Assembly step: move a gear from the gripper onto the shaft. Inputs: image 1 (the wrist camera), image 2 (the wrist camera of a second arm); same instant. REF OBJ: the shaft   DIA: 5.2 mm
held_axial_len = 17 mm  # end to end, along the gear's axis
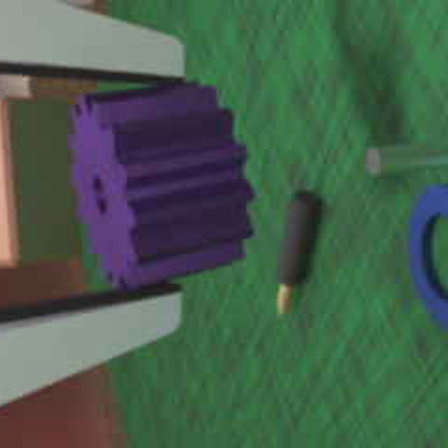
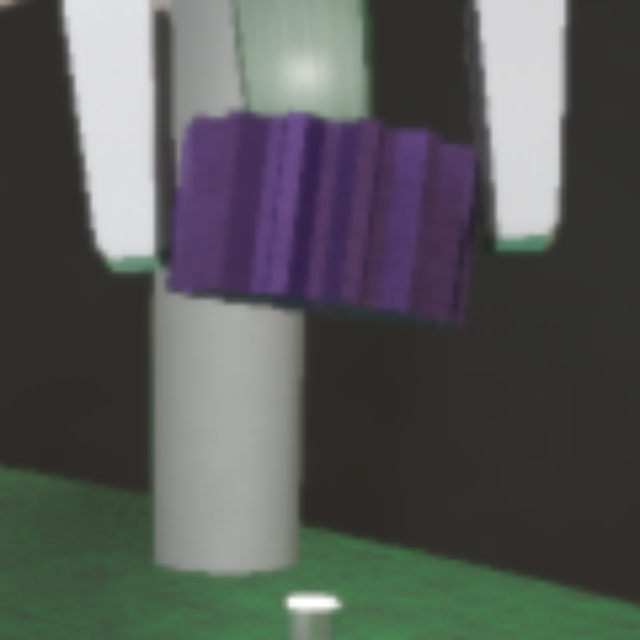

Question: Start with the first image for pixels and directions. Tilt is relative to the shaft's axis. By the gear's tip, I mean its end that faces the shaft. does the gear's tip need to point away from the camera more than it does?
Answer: no
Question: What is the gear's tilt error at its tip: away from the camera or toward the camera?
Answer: The tip is off by 4° away from the camera.
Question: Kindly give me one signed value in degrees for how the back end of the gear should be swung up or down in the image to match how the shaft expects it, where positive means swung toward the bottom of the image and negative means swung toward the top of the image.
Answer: -5°
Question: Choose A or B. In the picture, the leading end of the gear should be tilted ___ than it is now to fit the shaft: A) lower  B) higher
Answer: A
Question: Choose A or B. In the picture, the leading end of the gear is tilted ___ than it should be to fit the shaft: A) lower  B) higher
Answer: B
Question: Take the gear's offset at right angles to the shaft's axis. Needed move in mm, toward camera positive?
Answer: -3 mm
